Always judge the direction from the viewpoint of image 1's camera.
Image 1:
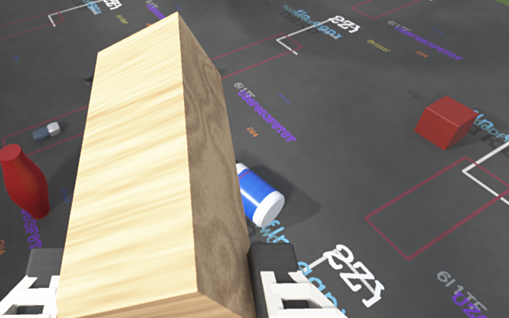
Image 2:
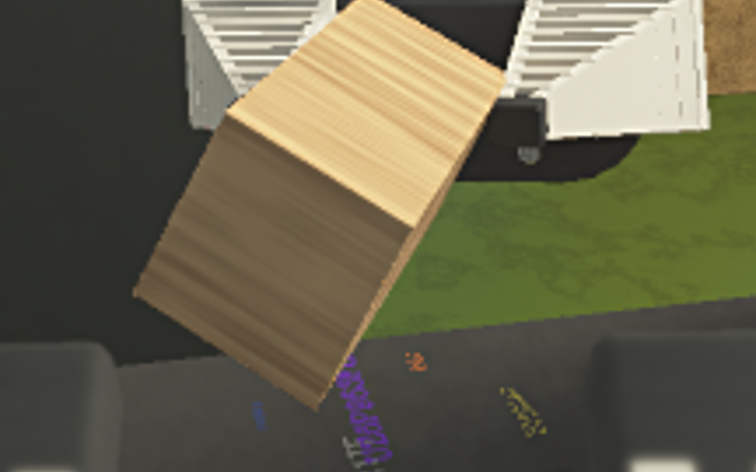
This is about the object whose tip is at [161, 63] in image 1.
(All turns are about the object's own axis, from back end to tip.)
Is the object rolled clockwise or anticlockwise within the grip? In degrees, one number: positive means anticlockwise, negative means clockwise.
31
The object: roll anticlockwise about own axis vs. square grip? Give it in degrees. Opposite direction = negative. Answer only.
31
